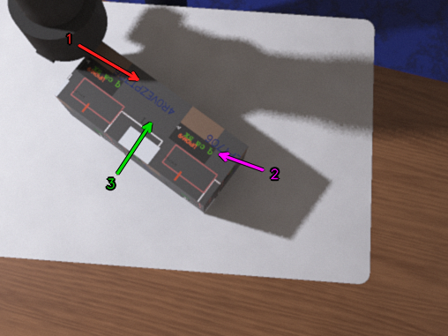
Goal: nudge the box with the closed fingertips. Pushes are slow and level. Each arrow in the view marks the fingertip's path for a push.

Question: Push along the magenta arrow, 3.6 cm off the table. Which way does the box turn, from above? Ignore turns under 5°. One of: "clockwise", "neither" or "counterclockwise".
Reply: neither
